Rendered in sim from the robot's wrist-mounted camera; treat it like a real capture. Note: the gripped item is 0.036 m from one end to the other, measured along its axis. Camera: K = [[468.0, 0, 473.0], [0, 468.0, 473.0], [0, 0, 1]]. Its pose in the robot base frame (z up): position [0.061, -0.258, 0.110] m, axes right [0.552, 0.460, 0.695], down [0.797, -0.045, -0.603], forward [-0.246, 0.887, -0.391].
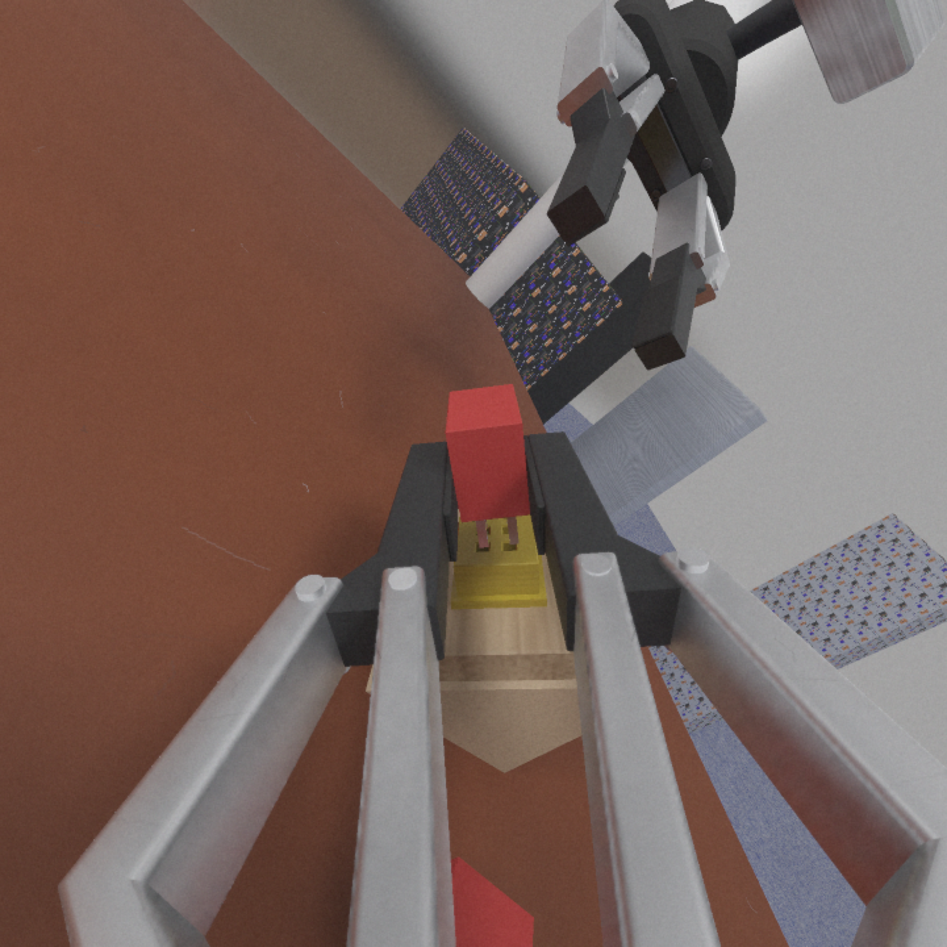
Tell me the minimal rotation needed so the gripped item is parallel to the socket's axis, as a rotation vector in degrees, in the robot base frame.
[-1, 2, 0]
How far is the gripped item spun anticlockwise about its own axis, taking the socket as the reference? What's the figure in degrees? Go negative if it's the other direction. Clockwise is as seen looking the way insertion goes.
3
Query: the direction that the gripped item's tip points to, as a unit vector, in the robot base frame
[0.63, 0.46, -0.62]
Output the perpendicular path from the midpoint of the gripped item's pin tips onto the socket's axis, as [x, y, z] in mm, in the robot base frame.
[-7.7, 9.2, -0.9]
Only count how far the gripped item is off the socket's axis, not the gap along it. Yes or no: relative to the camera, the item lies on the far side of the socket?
No
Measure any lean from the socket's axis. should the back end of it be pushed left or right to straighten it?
right
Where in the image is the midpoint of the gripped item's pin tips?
(497,524)
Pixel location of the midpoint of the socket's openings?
(495,529)
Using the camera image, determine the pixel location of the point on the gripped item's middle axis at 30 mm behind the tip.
(484,427)
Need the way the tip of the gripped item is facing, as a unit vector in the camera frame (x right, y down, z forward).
[0.13, 0.86, 0.50]
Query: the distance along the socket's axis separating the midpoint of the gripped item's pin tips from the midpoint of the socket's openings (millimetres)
10.8 mm
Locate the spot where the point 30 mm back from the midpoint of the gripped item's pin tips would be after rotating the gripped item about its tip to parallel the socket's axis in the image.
(490,427)
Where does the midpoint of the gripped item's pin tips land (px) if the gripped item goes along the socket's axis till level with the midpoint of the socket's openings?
(499,554)
